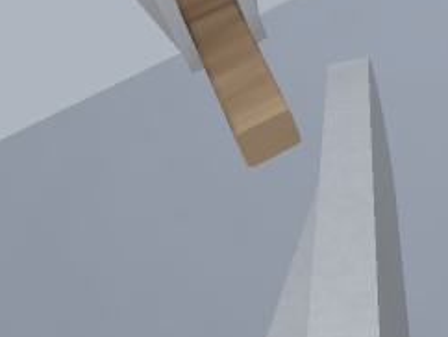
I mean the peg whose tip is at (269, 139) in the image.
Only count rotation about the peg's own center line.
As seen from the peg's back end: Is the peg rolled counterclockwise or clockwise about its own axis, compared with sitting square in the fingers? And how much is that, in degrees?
0 degrees
